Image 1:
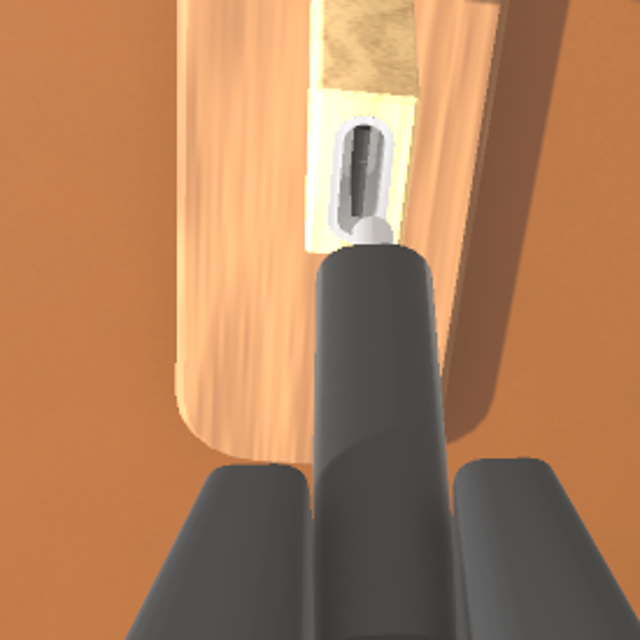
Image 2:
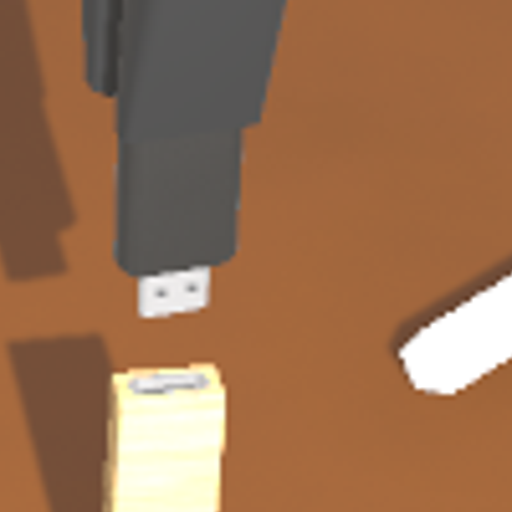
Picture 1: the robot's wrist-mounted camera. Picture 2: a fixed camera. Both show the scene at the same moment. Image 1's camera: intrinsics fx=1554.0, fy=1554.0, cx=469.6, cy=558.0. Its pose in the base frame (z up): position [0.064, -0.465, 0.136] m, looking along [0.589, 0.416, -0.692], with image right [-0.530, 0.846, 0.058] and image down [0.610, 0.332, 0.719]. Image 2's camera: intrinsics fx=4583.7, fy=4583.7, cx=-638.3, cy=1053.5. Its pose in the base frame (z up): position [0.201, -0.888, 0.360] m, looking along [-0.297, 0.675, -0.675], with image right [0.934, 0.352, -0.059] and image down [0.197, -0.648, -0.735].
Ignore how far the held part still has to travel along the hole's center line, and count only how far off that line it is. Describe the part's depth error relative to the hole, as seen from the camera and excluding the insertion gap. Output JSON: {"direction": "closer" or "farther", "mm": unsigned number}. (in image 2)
{"direction": "farther", "mm": 1}
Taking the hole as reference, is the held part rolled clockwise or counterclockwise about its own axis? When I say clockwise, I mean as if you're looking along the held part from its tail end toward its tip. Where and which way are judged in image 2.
counterclockwise
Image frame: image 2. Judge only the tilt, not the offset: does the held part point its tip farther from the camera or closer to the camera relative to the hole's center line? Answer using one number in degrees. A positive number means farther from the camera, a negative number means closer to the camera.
0
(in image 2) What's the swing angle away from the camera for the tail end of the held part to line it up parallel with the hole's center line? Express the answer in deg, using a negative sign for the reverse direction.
0
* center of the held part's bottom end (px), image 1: (373, 271)
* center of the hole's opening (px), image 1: (360, 181)
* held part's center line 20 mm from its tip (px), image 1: (380, 488)
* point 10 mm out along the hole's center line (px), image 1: (362, 270)
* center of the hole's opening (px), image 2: (168, 383)
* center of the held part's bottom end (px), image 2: (172, 308)
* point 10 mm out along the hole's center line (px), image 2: (173, 312)
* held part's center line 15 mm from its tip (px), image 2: (177, 198)
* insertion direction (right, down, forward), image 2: [0.06, 0.74, 0.67]
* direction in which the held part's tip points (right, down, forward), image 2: [0.08, 0.73, 0.67]
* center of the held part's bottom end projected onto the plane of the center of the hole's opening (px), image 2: (167, 380)
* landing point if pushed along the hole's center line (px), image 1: (371, 182)
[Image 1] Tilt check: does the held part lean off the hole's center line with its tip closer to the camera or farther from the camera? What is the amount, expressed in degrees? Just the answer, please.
1° farther
